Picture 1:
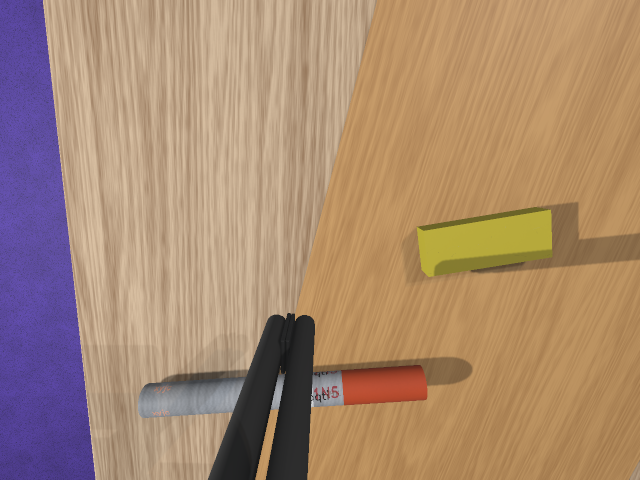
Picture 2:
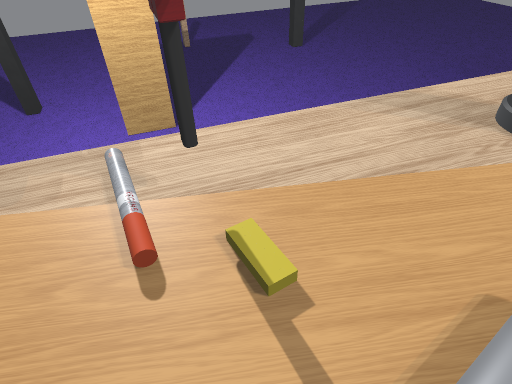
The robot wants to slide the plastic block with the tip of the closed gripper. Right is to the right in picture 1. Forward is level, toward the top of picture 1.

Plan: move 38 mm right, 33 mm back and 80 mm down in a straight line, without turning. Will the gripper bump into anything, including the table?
Yes.
